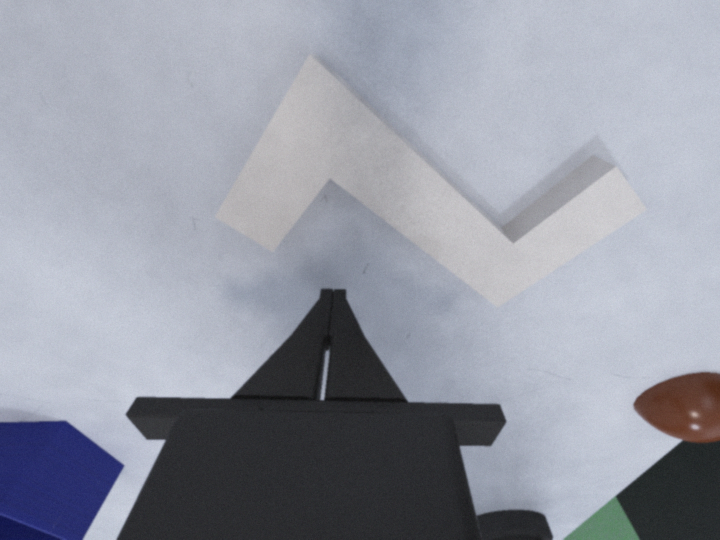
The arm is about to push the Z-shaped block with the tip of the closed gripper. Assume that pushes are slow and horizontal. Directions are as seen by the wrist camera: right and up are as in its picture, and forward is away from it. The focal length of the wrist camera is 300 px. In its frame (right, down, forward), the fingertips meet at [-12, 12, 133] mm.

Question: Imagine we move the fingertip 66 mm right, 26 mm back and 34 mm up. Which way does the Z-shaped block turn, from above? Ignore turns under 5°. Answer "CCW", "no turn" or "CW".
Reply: CCW
